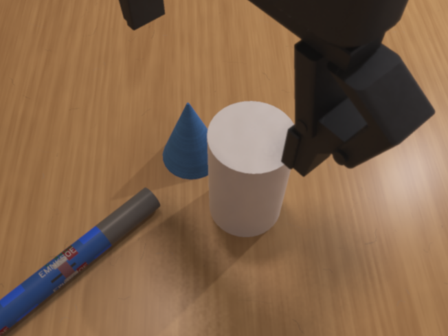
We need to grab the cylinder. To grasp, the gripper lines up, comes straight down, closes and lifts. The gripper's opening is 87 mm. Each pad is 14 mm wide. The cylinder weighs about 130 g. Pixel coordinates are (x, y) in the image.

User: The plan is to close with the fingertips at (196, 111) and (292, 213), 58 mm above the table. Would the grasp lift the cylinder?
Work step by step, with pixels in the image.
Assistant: Way in: clear.
The fingers overlap it by 18 mm from their tips.
Width at the pads: 47 mm
Once gripped, the pads press on it head-on.
Weight: about 130 g
Center of mass: (248, 174), 6 mm horizontally from the middle of where it's gripped
The pads can hold that.
Answer: Yes.
